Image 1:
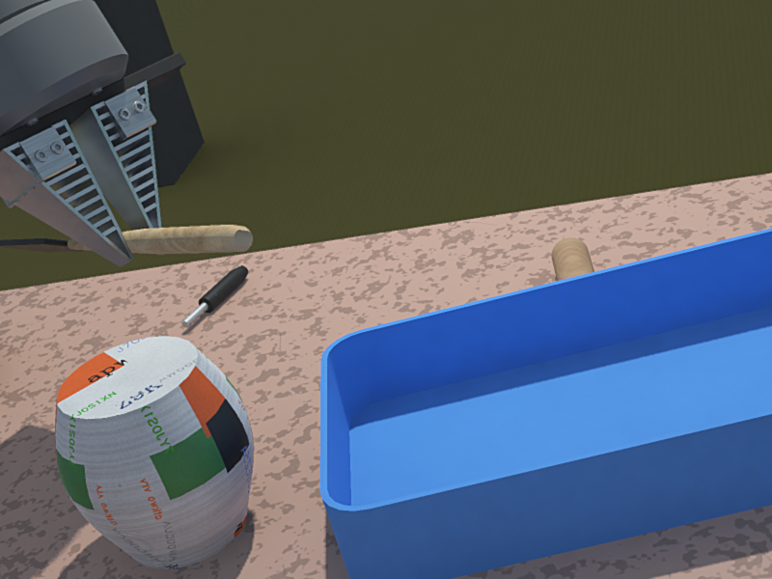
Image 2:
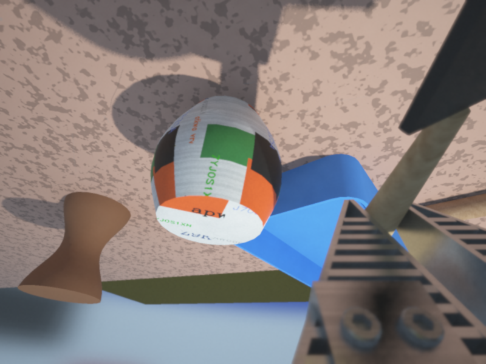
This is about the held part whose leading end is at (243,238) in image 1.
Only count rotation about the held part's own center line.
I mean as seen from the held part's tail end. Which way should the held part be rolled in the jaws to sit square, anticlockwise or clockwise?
clockwise
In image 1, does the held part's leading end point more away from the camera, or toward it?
toward
